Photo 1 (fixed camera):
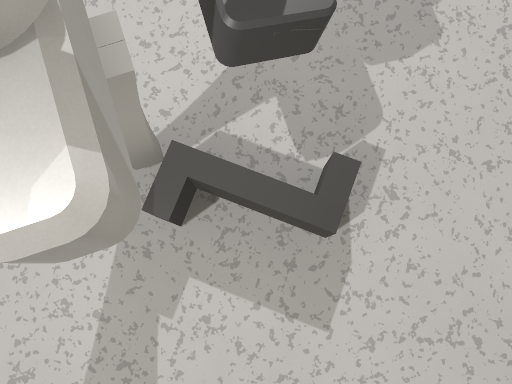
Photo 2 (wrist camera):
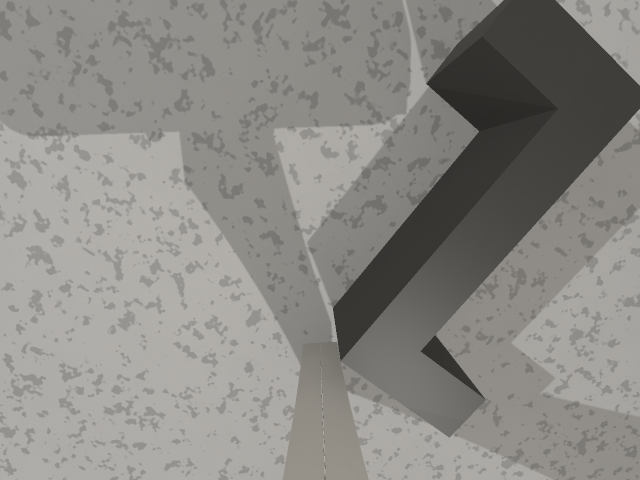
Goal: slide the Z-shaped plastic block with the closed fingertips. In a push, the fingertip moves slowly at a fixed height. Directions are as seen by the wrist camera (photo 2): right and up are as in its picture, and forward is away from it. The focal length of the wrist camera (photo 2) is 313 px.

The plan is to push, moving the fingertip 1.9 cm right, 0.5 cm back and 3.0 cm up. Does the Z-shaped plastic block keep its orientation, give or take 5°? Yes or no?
Yes

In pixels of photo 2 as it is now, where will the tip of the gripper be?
[374, 283]

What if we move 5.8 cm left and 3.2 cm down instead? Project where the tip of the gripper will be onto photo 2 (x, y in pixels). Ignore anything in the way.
[162, 449]
